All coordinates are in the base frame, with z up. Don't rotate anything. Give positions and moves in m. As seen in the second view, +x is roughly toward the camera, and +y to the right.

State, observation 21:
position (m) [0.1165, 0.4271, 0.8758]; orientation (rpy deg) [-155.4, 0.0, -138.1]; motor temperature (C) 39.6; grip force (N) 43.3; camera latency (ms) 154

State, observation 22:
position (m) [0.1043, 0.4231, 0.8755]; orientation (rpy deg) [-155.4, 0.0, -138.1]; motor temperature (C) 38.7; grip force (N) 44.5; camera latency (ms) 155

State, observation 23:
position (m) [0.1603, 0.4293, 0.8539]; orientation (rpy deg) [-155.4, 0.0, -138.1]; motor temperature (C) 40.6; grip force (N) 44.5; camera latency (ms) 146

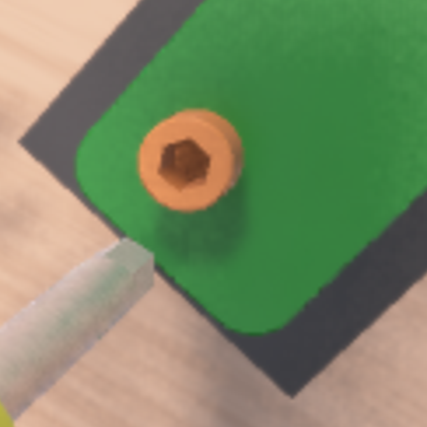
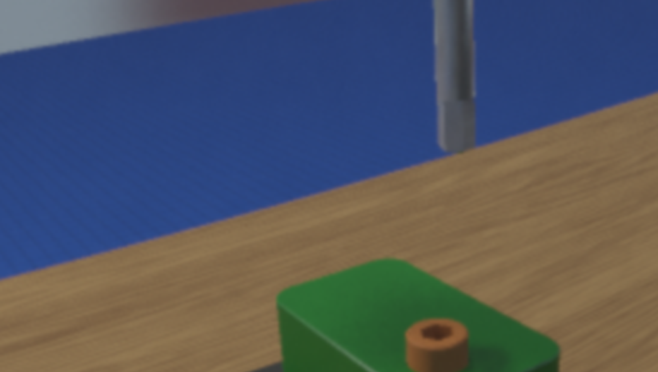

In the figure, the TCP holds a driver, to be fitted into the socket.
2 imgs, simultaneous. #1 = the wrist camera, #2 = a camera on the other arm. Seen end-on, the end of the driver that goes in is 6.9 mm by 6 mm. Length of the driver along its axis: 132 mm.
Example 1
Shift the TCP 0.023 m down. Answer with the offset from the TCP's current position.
[0.0000, 0.0000, -0.0230]

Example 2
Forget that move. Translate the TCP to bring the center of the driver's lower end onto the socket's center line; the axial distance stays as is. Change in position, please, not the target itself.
[0.0013, -0.0050, 0.0000]

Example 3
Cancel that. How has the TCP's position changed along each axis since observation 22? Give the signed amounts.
[0.0560, 0.0062, -0.0216]
